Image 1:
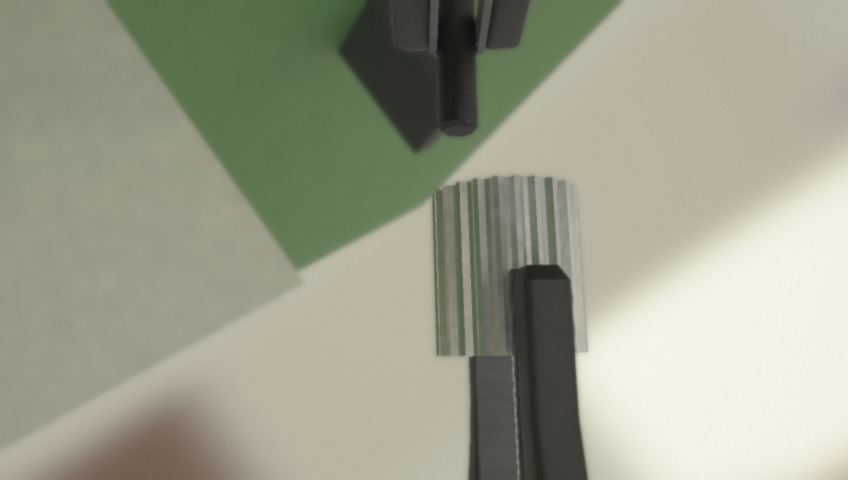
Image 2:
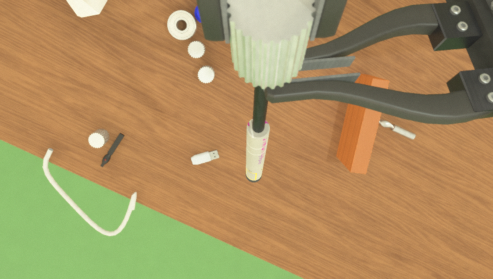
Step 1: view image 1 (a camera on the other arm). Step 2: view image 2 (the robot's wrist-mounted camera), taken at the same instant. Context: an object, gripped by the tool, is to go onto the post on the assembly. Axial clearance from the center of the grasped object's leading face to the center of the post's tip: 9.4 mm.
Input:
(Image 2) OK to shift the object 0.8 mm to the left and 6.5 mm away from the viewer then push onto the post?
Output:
Yes. It's already straight, so go ahead.
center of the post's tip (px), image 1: (458, 131)
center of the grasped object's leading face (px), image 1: (503, 194)
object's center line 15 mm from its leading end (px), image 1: (508, 295)
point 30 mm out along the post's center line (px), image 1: (463, 335)
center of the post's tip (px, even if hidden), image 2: (265, 55)
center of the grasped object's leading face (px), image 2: (267, 57)
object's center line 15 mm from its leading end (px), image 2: (269, 26)
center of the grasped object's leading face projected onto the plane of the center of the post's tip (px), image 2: (265, 72)
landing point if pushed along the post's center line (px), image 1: (501, 133)

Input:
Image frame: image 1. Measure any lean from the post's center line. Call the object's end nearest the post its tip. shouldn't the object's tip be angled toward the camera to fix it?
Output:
no

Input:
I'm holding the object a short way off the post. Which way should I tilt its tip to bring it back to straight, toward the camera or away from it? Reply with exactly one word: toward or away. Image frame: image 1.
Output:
away

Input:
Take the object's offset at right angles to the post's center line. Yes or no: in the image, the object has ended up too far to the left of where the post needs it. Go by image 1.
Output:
No

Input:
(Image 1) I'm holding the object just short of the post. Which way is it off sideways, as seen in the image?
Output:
Right.
